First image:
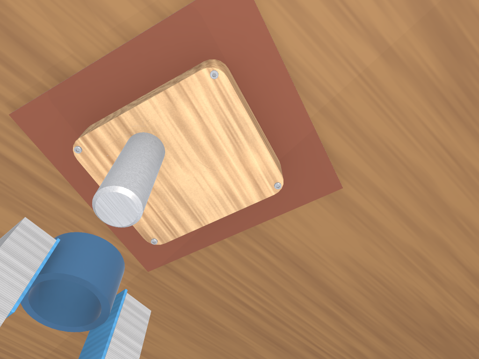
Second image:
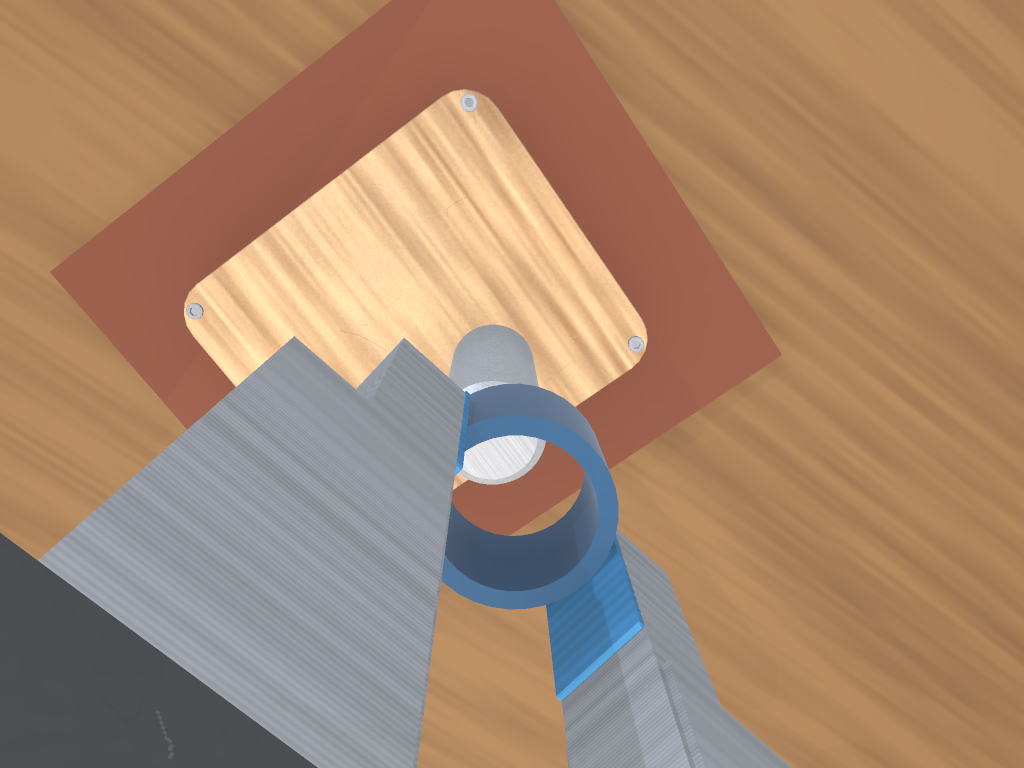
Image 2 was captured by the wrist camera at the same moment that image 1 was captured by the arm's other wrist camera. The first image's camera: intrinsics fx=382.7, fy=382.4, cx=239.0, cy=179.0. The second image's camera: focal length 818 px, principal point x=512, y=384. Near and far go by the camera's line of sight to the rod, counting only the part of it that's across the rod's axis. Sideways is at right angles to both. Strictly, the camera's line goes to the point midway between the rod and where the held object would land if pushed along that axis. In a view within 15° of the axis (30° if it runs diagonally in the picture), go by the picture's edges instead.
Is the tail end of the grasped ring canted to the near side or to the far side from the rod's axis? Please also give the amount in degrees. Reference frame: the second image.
near side, 2 degrees
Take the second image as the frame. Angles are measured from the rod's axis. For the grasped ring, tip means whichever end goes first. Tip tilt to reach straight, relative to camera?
2° toward the camera.
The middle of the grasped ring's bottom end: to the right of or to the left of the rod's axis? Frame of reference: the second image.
right
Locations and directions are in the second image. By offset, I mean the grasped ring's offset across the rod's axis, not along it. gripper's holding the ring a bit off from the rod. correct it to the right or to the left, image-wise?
to the left
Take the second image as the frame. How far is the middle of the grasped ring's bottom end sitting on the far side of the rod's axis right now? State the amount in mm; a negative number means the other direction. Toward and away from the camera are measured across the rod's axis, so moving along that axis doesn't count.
-4.3
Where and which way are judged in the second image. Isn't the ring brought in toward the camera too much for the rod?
Yes
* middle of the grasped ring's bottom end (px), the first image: x=85, y=261
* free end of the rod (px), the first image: x=116, y=209
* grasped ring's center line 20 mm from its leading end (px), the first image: x=66, y=302
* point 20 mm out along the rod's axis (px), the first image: x=102, y=237
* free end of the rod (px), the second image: x=492, y=436
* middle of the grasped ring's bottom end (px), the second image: x=513, y=469
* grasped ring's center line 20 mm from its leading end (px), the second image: x=515, y=513
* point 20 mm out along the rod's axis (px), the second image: x=491, y=471
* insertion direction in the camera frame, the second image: [-0.02, -0.26, 0.96]
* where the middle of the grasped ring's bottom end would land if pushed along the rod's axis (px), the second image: x=510, y=416
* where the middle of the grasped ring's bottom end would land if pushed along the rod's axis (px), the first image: x=108, y=216
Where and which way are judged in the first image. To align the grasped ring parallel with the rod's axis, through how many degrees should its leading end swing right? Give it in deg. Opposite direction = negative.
1
